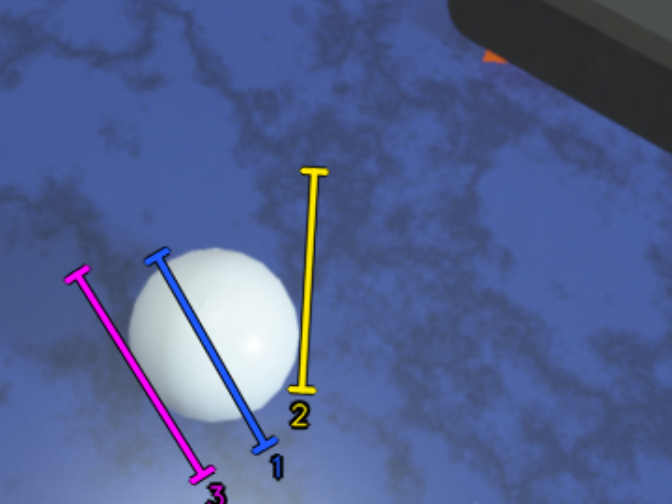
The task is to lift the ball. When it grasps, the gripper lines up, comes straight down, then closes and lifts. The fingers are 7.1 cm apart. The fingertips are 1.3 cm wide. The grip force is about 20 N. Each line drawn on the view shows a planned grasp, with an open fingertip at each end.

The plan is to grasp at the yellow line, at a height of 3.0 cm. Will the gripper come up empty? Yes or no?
Yes
